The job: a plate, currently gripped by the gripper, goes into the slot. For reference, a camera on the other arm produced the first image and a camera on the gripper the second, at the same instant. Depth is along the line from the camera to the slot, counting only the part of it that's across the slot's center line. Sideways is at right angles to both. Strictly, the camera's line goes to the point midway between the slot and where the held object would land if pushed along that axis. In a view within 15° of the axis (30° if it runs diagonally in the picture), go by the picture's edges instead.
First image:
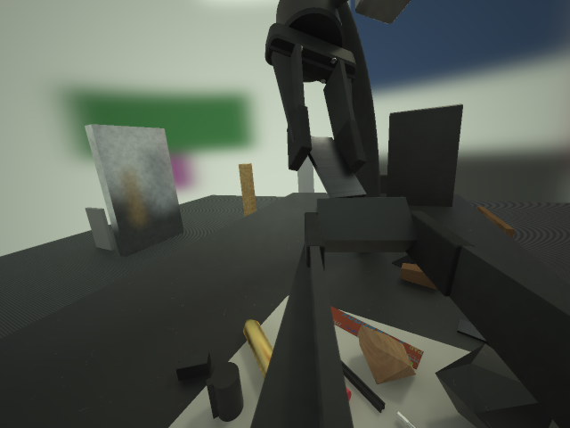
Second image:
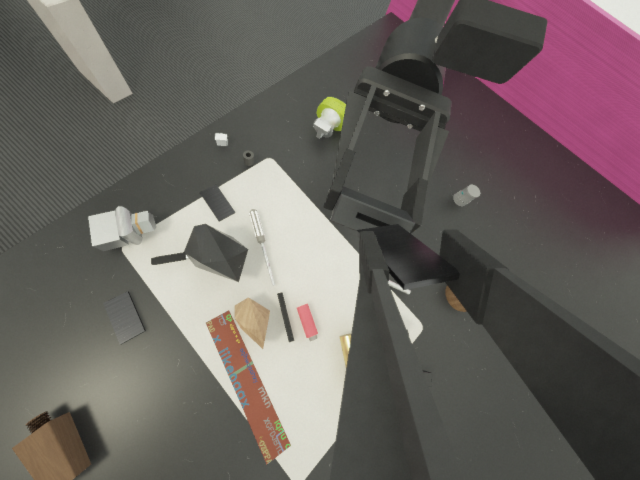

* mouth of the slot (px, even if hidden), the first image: (352, 204)
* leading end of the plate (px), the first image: (349, 197)
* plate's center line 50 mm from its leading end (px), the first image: (318, 142)
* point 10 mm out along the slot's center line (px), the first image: (350, 190)
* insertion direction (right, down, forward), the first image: [-0.03, 0.86, -0.50]
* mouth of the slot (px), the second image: (377, 222)
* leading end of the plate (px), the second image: (377, 229)
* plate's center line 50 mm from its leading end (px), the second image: (427, 275)
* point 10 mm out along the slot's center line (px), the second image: (378, 228)
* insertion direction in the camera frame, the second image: [0.12, -0.35, 0.93]
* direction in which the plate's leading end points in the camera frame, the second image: [-0.22, -0.41, 0.88]
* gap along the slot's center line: 6 mm
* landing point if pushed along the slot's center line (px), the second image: (376, 225)
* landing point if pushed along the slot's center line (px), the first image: (350, 206)
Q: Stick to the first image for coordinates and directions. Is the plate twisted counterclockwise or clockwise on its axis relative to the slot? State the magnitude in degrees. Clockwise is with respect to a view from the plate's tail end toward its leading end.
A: counterclockwise, 23 degrees
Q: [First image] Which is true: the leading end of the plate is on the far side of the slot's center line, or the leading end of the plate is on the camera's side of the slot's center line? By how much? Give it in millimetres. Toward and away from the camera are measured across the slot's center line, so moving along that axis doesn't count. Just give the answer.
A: far side, 2 mm
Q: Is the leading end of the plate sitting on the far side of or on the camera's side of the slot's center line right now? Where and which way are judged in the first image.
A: far side
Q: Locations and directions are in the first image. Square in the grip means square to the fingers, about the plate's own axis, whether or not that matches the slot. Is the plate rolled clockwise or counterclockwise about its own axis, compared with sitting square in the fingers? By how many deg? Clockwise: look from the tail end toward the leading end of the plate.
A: clockwise, 1 degree
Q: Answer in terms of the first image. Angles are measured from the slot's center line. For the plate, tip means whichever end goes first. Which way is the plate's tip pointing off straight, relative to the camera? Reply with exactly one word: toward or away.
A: away
